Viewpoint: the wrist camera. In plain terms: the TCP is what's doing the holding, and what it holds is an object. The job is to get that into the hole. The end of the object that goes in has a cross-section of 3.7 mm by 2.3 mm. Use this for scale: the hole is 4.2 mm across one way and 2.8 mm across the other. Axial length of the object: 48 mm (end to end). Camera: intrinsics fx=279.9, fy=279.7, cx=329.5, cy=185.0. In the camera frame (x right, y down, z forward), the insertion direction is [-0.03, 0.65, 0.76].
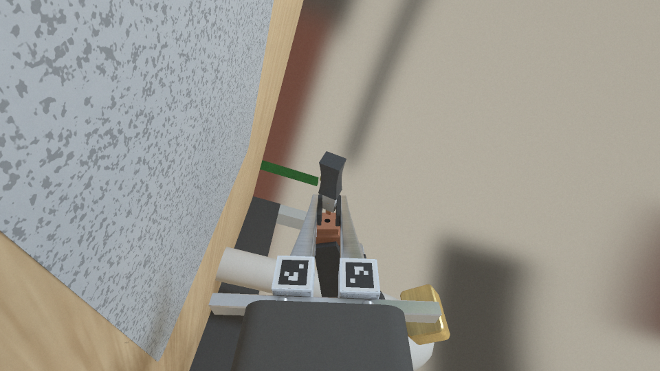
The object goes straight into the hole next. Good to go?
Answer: Not yet. Tilt the object's tail end 4° away from the viewer, pivoting on its tip. Twist it 25° anticlockwise, as seen from its tail end. Move the object 7.4 mm away from the viewer. Then push it straight in.
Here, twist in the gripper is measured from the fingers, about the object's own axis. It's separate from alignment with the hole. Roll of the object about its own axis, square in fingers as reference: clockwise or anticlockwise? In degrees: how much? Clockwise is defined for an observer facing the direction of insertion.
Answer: Can't tell exactly from this view: somewhere between 58° clockwise and 6° clockwise. I'd look again from closer, or from another side.
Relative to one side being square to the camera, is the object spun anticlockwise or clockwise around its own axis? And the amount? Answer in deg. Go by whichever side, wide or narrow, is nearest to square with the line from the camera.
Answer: Can't tell exactly from this view: probably between 31° clockwise and 20° anticlockwise. A closer look or another angle would help.
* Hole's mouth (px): (327, 220)
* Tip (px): (328, 213)
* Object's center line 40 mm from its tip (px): (331, 171)
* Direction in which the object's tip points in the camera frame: [-0.05, 0.59, 0.80]
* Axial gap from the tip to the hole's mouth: 19.6 mm
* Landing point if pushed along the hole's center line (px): (327, 230)
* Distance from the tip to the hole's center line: 7.4 mm
